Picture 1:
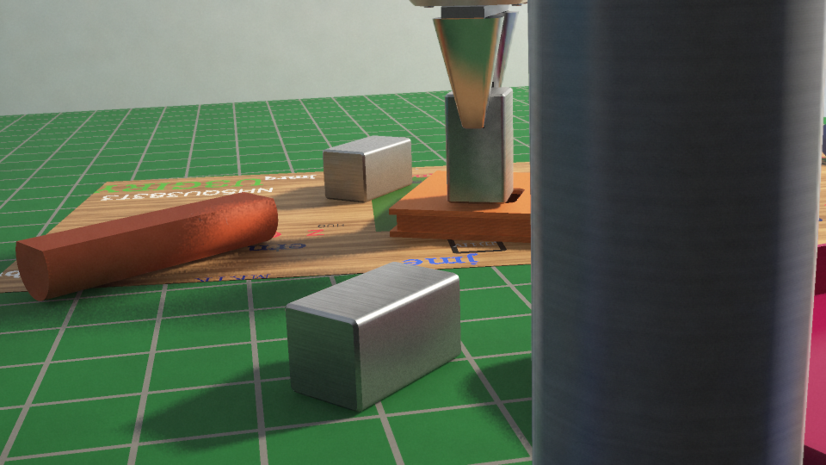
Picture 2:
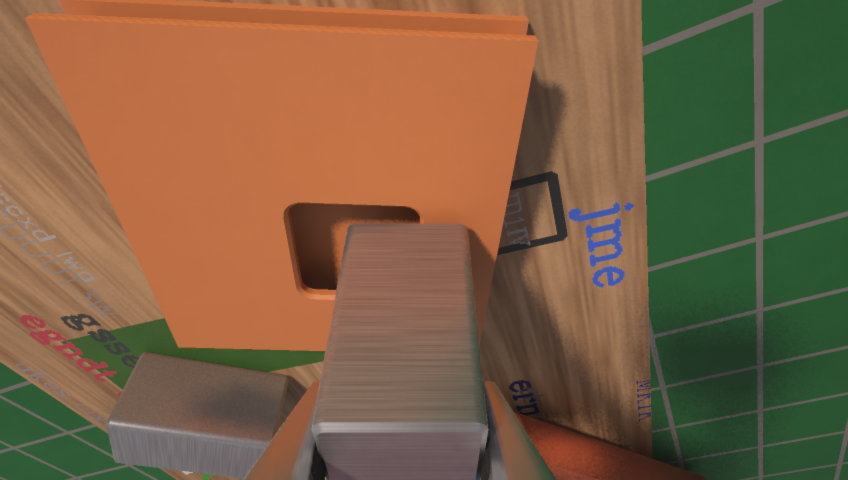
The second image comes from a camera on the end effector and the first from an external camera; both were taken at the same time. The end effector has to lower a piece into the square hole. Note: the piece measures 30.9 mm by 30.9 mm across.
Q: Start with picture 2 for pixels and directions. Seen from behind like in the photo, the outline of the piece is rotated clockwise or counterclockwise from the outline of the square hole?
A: counterclockwise
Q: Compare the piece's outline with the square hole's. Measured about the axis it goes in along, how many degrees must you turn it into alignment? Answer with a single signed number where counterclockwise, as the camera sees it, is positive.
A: -3 degrees
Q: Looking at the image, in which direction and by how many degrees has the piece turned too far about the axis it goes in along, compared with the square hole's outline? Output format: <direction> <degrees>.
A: counterclockwise 3
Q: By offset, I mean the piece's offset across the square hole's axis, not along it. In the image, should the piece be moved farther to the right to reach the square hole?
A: No
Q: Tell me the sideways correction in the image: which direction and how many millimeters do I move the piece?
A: Left, 14.5 mm
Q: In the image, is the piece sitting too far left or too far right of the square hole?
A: Right
